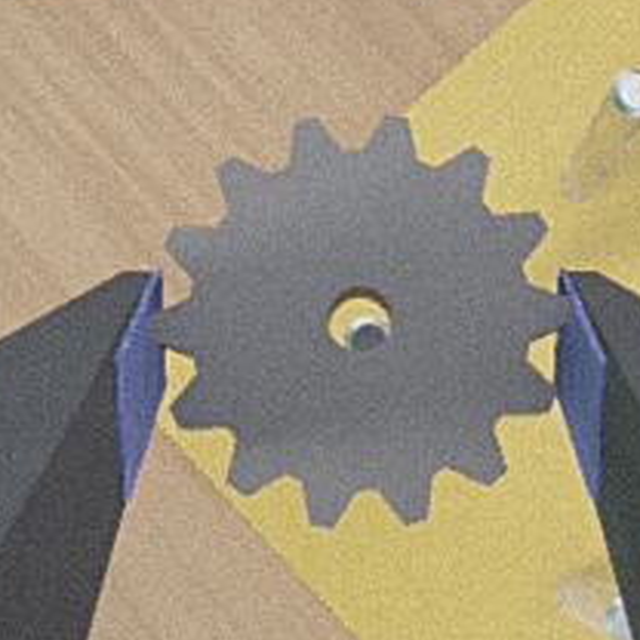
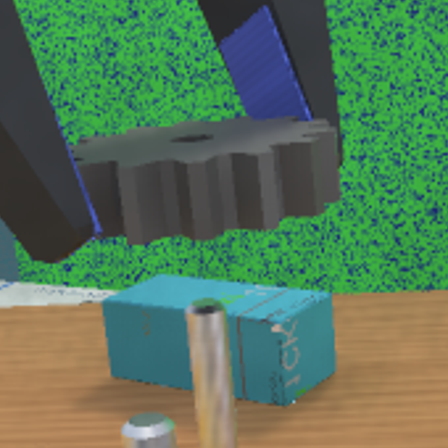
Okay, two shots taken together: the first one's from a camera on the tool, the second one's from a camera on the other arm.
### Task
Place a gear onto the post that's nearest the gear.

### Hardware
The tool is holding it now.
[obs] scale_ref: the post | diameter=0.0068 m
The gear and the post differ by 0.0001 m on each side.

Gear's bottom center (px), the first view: [359, 328]
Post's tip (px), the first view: [368, 341]
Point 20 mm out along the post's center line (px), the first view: [368, 322]
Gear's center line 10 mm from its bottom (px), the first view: [359, 319]
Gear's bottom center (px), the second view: [199, 208]
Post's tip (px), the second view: [205, 302]
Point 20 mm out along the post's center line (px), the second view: [193, 184]
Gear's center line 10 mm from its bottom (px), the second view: [192, 147]
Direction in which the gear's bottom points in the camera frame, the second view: [0.09, 0.94, 0.33]
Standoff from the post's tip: 15.8 mm
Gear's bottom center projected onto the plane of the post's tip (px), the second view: [208, 300]
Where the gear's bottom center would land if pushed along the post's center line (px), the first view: [361, 343]
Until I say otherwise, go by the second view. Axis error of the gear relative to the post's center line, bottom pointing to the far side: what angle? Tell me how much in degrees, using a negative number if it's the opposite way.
-0.5
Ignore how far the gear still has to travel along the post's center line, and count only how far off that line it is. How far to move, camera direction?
0.8 mm toward the camera.
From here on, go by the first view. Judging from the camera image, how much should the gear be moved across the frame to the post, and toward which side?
1.0 mm toward the right
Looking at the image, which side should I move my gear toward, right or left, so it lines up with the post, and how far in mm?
Right, 1.0 mm
